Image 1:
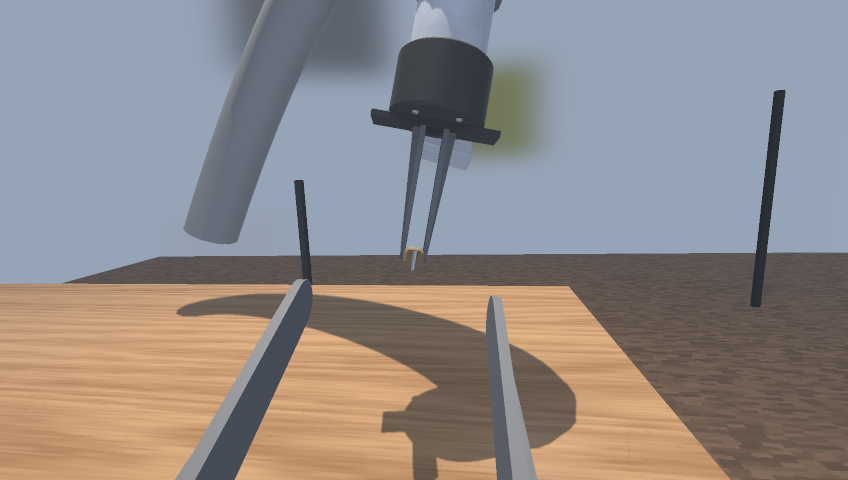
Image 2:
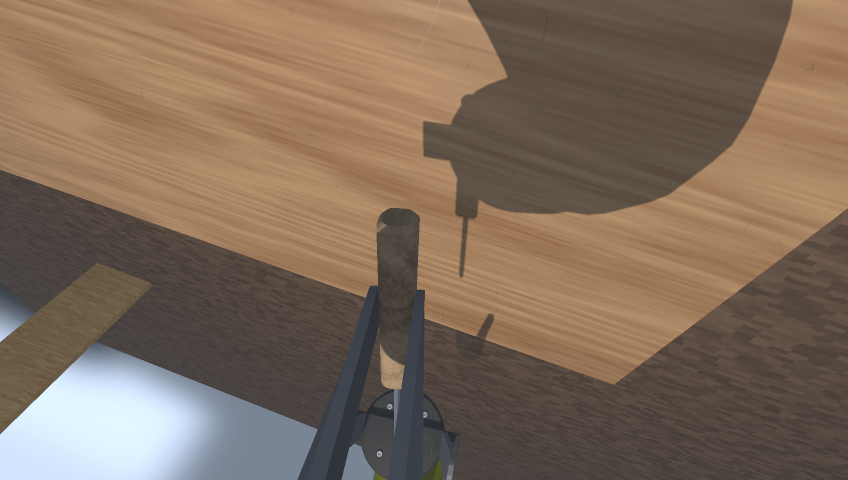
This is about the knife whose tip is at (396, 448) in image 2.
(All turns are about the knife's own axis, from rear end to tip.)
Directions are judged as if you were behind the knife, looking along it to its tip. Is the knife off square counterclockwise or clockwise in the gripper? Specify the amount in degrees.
0 degrees
